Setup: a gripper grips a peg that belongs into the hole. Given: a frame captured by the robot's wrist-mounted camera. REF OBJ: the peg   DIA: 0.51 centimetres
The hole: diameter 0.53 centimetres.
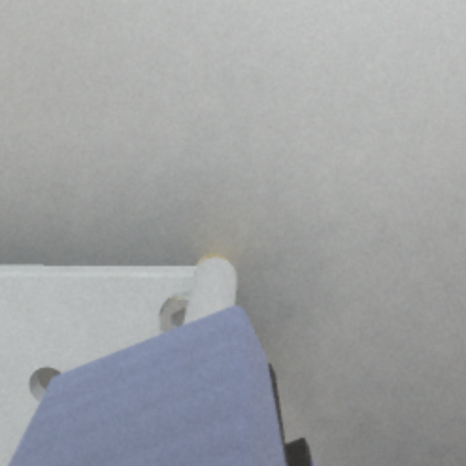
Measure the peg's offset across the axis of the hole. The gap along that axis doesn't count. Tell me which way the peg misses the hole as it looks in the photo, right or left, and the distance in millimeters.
Right, 22.0 millimeters
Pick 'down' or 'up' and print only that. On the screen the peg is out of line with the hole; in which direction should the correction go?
down
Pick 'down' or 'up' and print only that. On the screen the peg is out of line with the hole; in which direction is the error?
up
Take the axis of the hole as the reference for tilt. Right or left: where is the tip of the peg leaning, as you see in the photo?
left
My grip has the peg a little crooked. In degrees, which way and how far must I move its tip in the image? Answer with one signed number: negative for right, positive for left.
-6°
